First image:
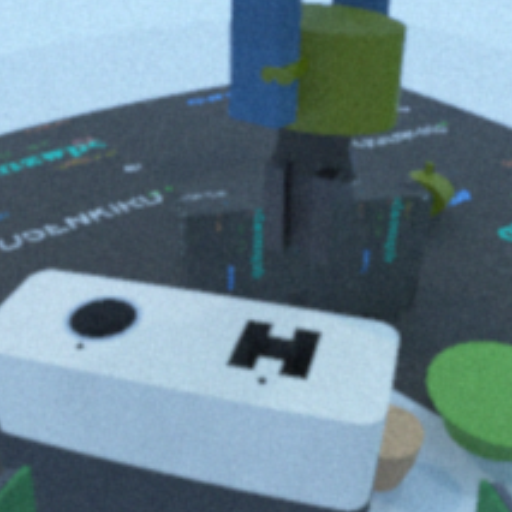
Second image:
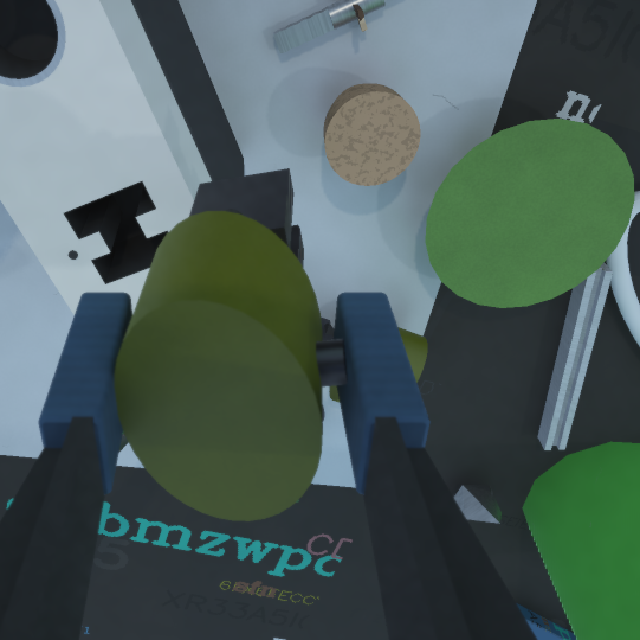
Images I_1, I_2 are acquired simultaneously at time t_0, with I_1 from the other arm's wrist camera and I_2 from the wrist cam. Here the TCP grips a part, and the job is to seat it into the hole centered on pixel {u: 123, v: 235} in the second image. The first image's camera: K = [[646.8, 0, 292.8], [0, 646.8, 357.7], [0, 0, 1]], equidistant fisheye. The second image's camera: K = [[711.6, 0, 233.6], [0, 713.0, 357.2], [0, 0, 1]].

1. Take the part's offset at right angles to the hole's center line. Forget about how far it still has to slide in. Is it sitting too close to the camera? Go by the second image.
Yes
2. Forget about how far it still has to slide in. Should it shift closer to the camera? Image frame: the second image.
No
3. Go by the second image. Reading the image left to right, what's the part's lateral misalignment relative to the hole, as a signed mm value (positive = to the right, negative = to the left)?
+24.7 mm
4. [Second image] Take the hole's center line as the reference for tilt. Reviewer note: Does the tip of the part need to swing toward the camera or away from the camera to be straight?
The tip needs to swing 3° away from the camera.
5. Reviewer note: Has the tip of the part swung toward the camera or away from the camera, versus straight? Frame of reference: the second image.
The tip has swung 3° toward the camera.
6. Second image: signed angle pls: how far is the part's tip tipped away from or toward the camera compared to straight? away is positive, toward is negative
-3°
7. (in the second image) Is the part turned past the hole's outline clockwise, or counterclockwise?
clockwise
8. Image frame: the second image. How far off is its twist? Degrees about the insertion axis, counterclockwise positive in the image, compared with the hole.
-10
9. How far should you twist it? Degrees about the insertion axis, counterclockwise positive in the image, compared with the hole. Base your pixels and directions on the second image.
+10
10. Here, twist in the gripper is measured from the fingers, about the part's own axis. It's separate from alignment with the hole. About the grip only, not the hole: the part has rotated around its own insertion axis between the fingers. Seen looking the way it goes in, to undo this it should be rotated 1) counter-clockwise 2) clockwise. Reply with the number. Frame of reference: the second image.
2
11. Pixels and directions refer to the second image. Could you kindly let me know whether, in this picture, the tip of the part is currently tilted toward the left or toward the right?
The tip is tilted toward the right.
